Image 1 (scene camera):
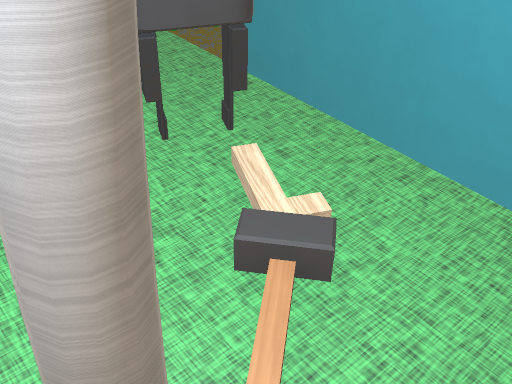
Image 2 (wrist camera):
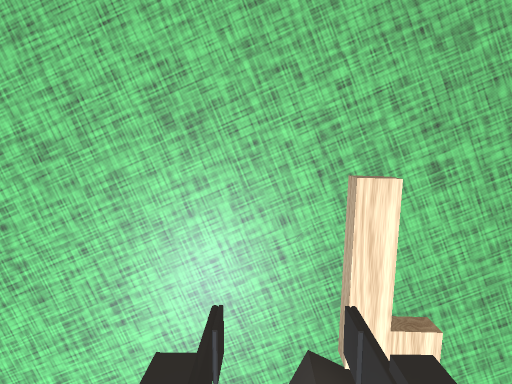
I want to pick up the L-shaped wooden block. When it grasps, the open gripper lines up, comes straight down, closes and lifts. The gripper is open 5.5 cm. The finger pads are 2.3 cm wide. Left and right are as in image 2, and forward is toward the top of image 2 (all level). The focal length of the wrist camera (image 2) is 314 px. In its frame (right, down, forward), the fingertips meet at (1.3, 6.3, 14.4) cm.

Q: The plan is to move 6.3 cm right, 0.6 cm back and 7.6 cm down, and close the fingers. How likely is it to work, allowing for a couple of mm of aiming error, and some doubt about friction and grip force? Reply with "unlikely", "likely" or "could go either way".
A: likely

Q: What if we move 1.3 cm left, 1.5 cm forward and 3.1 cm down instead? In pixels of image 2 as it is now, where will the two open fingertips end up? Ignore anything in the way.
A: (207, 272) and (306, 272)

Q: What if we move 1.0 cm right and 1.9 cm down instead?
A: (248, 307) and (354, 308)

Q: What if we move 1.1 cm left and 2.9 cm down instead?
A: (211, 298) and (310, 299)
